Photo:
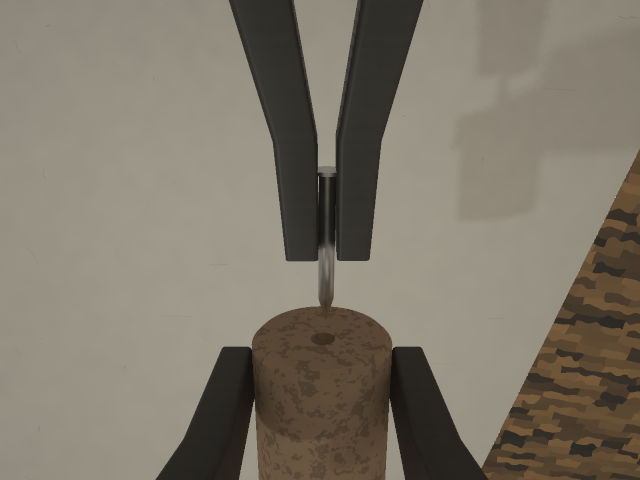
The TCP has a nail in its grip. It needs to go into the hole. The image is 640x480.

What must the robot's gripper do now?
Swing the nail's tail end 2° further from the camera, pivoting on its leading end. Move the nail 0.8 mm to the left and 9.0 mm nearer to the camera. Then guide it straight in.
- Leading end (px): [325, 318]
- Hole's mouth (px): [322, 338]
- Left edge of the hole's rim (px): [310, 338]
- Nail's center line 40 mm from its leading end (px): [327, 179]
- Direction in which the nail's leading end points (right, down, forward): [-0.01, 0.94, 0.33]
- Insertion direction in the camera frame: [0.00, 0.96, 0.29]
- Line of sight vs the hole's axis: 60°
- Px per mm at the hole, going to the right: 3.8
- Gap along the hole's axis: 1.3 mm
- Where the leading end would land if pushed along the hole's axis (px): [325, 322]
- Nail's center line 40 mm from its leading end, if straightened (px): [326, 178]
